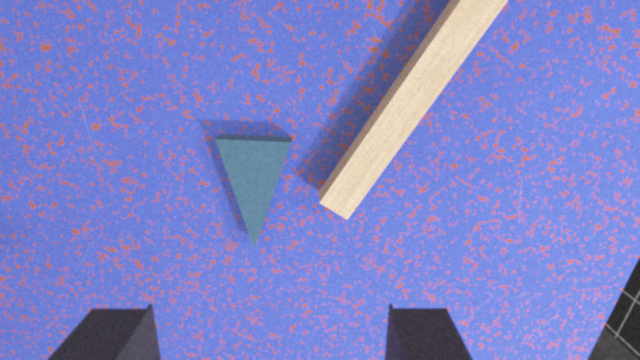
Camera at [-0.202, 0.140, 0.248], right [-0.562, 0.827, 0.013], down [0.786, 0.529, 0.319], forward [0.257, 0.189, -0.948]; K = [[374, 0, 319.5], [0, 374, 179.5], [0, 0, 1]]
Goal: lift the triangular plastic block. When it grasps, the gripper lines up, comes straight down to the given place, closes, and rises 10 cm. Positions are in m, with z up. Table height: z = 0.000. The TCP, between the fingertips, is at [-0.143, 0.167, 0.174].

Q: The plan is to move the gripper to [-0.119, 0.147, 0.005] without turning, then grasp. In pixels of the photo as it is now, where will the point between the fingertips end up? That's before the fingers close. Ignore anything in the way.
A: [254, 168]

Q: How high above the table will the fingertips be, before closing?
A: 0.005 m

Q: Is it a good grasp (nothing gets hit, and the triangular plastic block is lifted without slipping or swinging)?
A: Yes

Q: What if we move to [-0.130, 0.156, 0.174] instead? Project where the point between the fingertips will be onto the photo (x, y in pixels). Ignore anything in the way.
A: [204, 350]

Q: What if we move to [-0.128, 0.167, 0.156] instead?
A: [253, 326]

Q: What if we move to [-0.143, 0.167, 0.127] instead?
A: [286, 243]

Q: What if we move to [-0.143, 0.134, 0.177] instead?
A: [138, 275]

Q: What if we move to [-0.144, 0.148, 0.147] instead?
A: [228, 239]

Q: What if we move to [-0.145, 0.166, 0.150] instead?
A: [282, 270]
